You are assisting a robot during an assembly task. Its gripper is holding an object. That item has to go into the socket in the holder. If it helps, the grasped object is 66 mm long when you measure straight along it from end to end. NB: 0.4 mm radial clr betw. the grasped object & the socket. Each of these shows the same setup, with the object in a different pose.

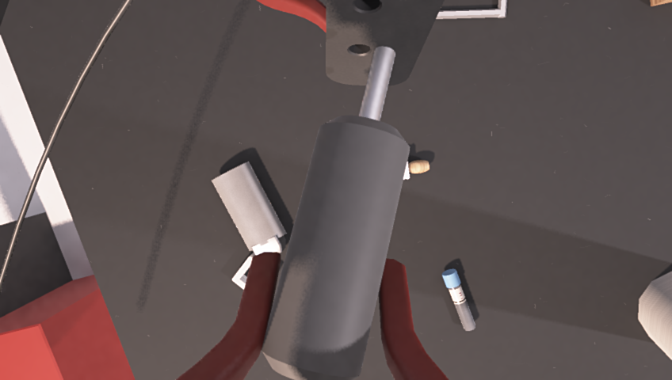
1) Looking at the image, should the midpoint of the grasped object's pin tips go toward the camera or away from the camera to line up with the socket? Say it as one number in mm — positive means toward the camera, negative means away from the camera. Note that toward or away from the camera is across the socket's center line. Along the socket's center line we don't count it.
5
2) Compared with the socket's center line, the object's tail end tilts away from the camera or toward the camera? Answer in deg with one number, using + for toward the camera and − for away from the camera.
1.9
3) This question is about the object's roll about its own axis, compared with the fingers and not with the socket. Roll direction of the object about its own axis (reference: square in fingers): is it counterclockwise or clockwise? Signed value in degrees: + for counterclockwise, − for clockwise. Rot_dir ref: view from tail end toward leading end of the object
-0.1
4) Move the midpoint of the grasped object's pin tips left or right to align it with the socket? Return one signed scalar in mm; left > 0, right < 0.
4
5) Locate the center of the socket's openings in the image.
[362, 29]
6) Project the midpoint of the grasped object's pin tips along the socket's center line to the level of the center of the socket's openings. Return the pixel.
[381, 40]
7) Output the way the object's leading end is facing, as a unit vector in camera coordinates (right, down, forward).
[0.24, -0.96, 0.18]
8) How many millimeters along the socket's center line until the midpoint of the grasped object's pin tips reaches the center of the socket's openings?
7 mm

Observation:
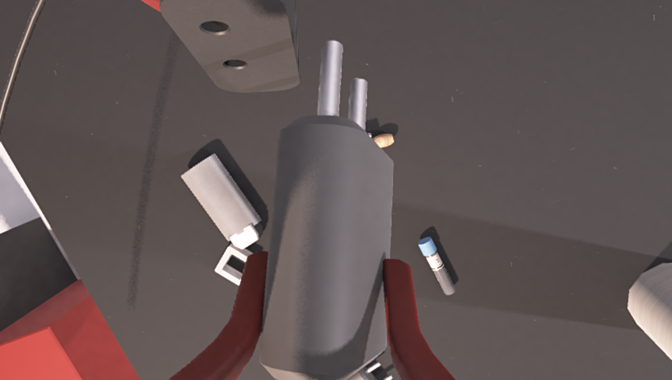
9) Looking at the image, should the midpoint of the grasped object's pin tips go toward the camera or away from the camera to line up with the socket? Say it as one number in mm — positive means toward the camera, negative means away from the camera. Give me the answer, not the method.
1
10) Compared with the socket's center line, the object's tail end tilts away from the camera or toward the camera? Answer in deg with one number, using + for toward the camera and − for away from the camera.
3.2
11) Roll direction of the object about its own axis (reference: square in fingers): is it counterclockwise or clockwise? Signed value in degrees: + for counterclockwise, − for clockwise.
20.6
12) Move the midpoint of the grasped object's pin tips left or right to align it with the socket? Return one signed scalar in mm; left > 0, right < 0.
27
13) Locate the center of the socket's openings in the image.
[226, 48]
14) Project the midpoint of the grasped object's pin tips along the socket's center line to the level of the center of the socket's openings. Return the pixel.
[345, 46]
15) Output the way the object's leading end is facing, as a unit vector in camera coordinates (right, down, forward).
[0.06, -0.99, 0.16]
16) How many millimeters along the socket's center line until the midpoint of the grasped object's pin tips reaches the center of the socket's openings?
4 mm

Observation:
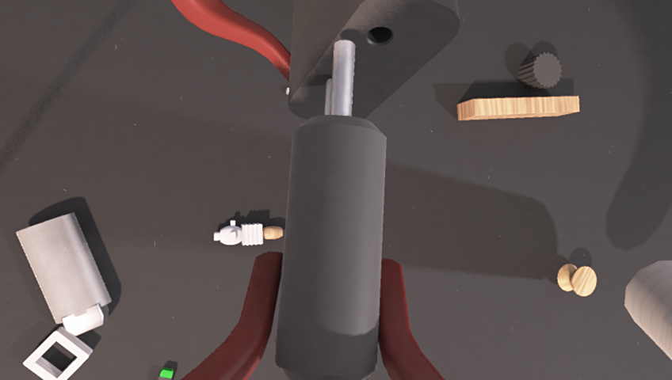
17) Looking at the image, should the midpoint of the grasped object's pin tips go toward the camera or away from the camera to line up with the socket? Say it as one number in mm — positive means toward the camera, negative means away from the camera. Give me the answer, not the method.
-2
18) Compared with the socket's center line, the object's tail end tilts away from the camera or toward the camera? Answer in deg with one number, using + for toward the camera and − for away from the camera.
-11.4
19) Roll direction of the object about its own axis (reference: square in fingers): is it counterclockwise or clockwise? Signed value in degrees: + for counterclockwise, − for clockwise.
-5.2
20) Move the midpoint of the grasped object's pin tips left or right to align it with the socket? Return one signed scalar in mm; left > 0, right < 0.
-4
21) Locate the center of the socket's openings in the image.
[358, 61]
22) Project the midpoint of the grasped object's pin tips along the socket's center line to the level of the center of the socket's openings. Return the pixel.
[339, 54]
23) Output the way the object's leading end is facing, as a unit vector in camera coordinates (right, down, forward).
[0.06, -0.99, 0.16]
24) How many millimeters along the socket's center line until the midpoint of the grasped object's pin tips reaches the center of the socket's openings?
2 mm
